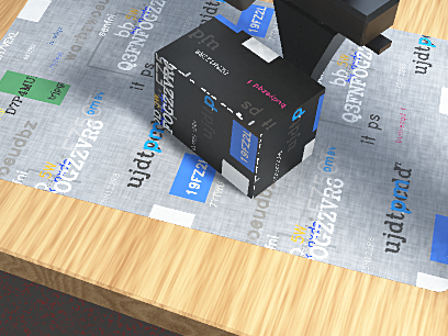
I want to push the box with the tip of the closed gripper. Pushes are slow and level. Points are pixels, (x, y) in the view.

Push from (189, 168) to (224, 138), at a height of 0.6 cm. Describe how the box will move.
It slides along with almost no turn.
